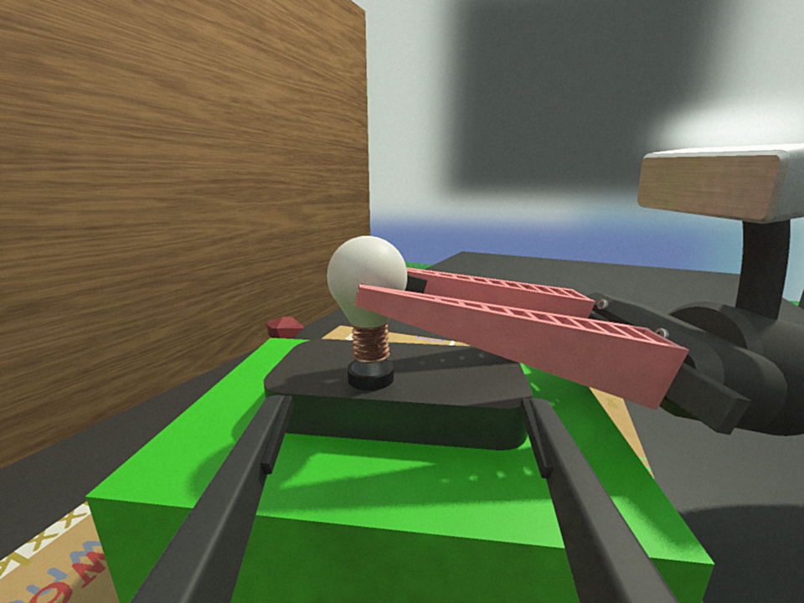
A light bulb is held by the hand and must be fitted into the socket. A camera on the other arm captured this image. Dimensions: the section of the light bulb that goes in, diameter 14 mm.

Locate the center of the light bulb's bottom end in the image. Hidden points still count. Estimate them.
(371, 356)
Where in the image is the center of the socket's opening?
(370, 366)
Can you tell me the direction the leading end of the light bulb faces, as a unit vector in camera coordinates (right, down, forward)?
[0.02, 0.97, 0.26]
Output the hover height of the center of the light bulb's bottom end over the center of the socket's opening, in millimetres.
5
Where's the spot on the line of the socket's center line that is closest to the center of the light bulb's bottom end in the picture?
(370, 355)
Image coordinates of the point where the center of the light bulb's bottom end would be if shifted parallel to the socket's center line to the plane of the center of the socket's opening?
(371, 367)
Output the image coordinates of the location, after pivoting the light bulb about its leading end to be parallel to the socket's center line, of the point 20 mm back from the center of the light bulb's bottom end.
(370, 306)
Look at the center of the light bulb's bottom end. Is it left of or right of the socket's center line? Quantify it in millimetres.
0 mm
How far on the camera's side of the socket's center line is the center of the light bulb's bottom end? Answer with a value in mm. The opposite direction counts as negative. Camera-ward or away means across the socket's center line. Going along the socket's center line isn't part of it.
1
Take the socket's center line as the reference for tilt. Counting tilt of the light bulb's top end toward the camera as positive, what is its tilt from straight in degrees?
-2.5°
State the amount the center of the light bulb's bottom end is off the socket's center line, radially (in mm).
1
